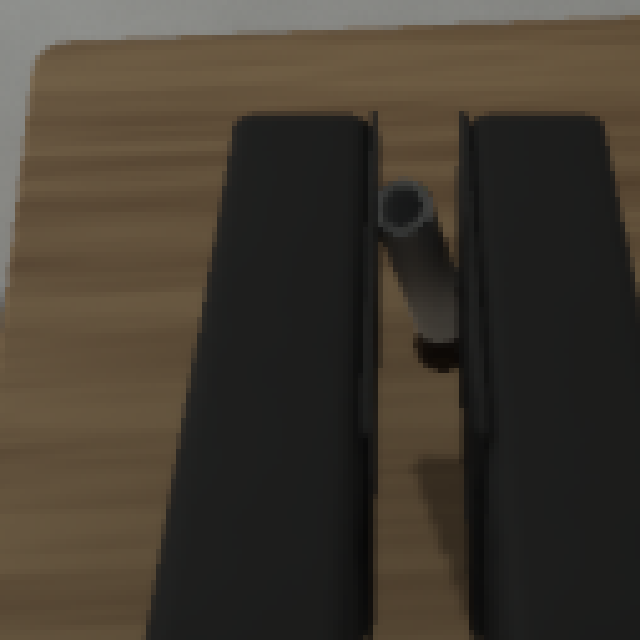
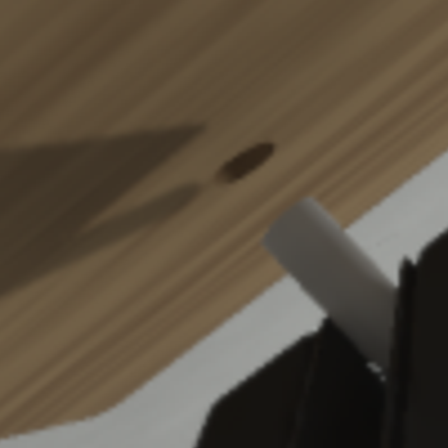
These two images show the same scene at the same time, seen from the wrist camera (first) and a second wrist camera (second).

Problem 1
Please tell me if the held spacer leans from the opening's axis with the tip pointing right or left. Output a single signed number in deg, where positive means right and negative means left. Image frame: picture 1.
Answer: 9
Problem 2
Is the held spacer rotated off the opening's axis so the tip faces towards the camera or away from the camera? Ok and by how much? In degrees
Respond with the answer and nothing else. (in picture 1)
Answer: 1 deg away
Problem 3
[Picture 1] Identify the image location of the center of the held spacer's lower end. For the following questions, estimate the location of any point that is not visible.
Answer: [441, 315]
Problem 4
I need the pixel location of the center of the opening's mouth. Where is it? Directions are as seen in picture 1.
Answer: [442, 344]
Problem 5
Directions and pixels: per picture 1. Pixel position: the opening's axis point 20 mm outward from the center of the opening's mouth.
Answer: [446, 268]
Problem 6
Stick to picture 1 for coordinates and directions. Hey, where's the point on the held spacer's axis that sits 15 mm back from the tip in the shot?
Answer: [420, 257]
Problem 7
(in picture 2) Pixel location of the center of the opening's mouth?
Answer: [244, 164]
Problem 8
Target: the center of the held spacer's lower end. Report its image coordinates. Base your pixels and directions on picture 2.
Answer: [288, 222]
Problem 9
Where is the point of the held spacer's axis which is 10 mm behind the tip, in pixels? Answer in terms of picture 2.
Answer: [364, 303]
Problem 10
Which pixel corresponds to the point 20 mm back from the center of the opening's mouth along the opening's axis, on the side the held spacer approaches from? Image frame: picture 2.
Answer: [368, 352]
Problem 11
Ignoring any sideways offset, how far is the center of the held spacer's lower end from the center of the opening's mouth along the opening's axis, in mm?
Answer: 6.4 mm
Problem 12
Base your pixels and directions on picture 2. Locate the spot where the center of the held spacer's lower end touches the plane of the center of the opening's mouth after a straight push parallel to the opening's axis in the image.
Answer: [249, 163]
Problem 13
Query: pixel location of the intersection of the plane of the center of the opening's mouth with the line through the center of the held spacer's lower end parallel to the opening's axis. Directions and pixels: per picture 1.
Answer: [440, 338]
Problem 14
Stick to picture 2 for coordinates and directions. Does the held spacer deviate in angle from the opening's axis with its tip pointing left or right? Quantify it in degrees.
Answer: 9 deg left
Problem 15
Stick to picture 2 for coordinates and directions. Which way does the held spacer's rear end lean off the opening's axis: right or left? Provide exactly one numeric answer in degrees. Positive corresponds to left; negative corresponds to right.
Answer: -9
